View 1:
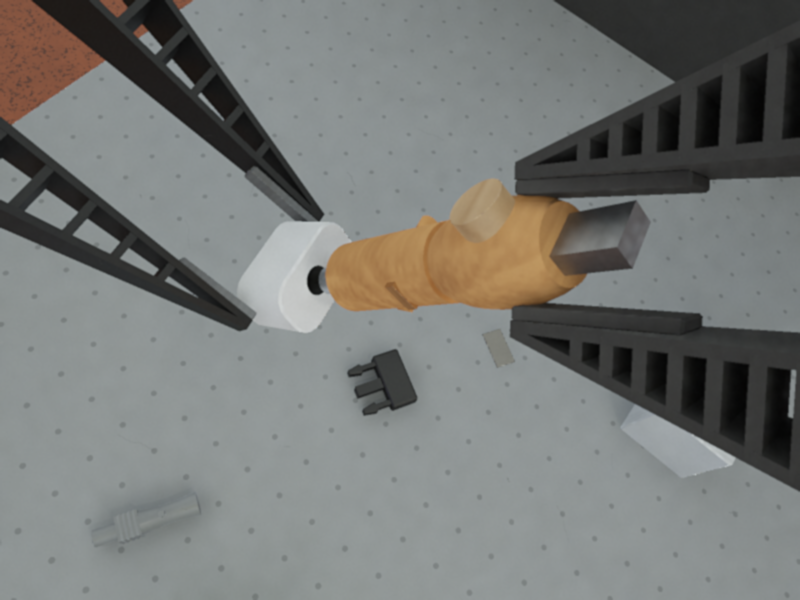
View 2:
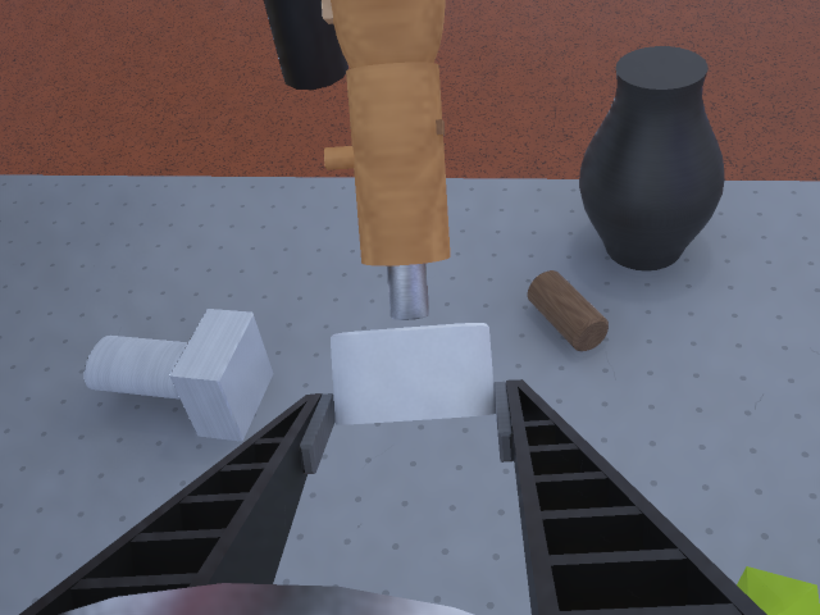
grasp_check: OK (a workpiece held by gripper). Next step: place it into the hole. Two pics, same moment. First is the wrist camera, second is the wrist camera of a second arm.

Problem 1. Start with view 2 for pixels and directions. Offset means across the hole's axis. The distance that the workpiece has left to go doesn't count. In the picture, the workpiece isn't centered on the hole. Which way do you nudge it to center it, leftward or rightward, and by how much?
Rightward, 1 mm
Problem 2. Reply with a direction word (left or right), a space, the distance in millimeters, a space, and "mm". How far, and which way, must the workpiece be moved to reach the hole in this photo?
right 1 mm
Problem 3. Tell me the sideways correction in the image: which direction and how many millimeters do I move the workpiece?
Right, 1 mm
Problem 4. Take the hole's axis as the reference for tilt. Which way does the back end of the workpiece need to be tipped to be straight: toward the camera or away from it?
The back end needs to be tipped away from the camera.
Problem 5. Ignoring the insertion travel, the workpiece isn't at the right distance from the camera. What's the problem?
It's too far from the camera.
